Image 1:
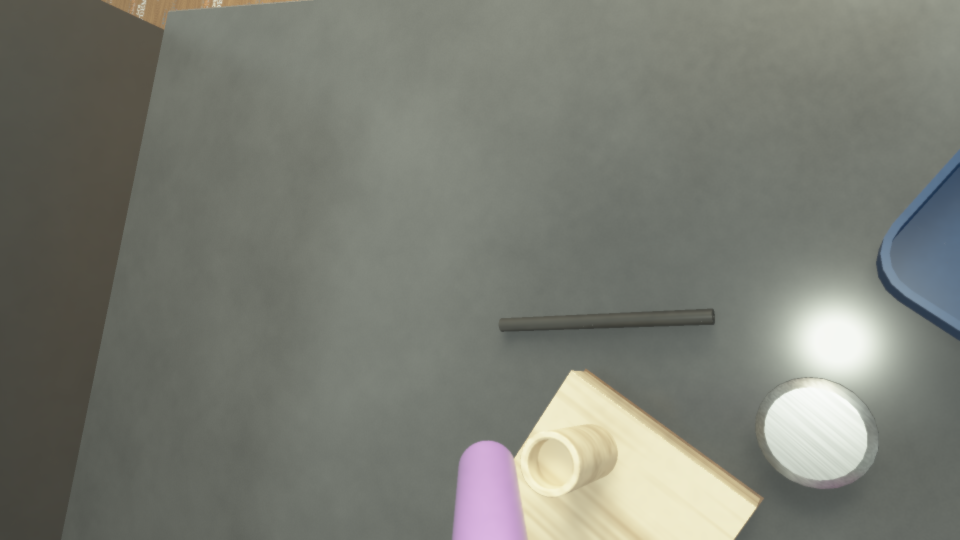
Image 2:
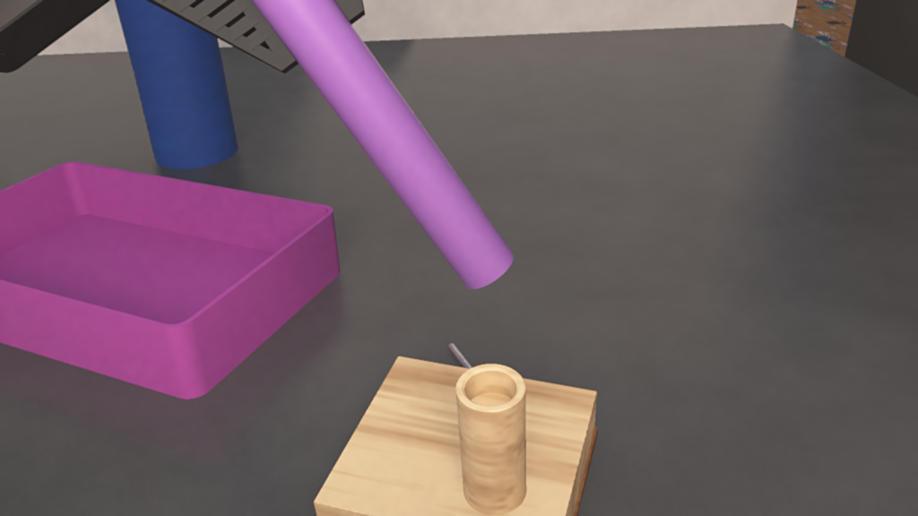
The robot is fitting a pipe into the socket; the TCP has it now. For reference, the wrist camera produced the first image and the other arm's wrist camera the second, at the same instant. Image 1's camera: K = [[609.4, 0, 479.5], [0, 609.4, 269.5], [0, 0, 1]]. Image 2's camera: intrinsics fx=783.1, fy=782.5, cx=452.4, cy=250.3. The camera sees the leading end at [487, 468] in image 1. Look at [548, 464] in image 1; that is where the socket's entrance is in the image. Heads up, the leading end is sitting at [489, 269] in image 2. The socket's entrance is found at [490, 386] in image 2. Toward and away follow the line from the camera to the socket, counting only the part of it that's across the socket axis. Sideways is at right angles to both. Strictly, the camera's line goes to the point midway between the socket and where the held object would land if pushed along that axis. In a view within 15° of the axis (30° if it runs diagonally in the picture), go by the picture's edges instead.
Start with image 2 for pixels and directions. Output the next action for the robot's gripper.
Tilt the pipe's tail end 30° right and 5° closer to the camera, pivoting on its leading end. Shift the pipe 1.0 mm left and 3.7 mm farther from the camera. Then push it straight in.
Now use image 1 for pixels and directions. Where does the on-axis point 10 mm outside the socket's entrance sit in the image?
[537, 467]
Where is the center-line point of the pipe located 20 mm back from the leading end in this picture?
[488, 499]
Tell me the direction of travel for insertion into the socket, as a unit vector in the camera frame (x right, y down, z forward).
[0.47, 0.17, 0.87]
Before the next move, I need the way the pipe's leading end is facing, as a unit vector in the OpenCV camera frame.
[0.00, -0.05, 1.00]
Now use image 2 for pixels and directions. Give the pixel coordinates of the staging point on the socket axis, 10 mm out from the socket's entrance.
[489, 362]
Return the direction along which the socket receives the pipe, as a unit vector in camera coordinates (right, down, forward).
[0.06, 0.84, 0.54]
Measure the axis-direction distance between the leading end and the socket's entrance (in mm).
47.2
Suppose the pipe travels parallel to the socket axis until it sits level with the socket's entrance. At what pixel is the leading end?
[494, 394]
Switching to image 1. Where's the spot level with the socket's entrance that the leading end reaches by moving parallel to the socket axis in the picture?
[549, 452]
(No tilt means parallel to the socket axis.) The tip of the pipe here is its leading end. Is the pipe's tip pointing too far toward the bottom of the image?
No
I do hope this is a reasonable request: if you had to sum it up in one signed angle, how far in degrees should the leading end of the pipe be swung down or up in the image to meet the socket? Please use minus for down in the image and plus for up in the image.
-21°
